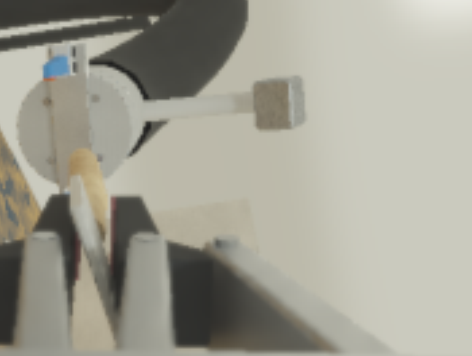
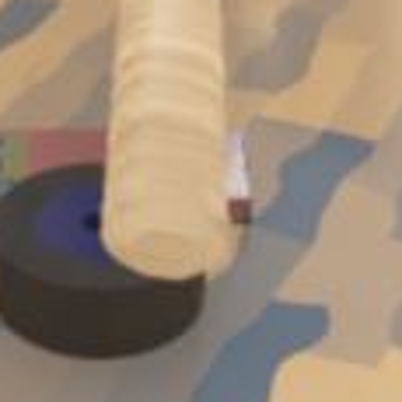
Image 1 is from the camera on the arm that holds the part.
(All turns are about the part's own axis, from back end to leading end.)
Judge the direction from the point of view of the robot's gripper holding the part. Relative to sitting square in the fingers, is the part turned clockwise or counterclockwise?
Counterclockwise

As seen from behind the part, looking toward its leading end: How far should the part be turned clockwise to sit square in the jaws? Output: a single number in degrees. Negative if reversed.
19

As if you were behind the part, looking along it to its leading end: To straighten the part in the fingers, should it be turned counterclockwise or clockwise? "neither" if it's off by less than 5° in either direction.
Clockwise
